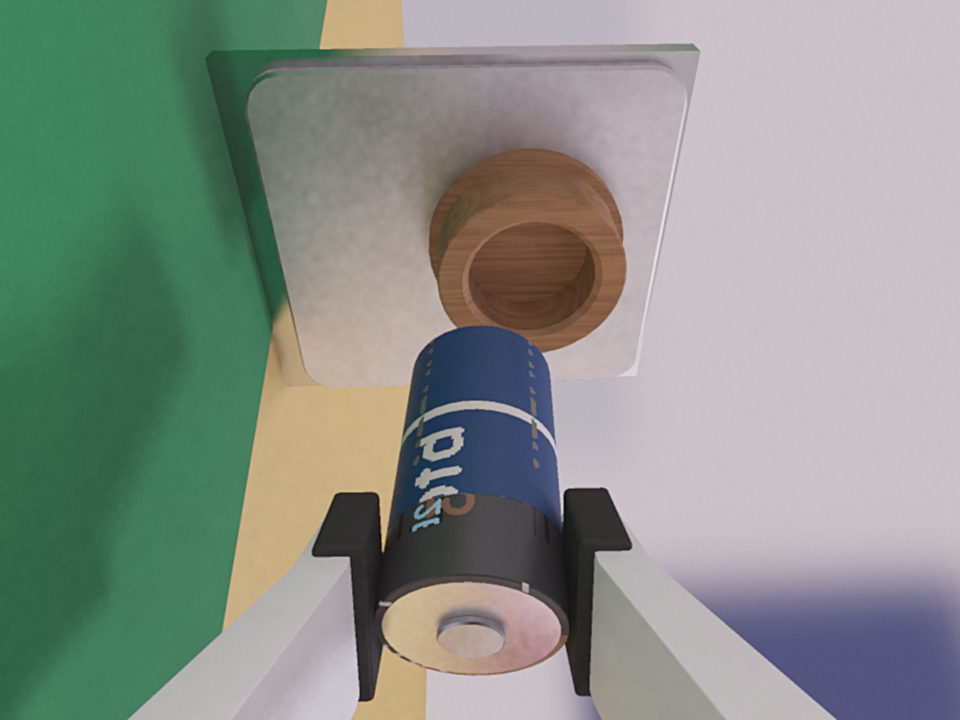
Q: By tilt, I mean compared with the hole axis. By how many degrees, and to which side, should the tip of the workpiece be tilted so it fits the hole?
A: 4° to the left

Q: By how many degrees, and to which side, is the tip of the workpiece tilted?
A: 4° to the right

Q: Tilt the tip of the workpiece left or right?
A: Left

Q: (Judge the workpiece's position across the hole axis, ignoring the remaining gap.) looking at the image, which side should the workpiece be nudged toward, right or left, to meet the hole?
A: right

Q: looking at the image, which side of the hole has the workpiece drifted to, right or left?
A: left

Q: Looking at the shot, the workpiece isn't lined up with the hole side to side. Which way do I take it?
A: Right

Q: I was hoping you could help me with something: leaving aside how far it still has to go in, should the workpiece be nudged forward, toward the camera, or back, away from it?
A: forward
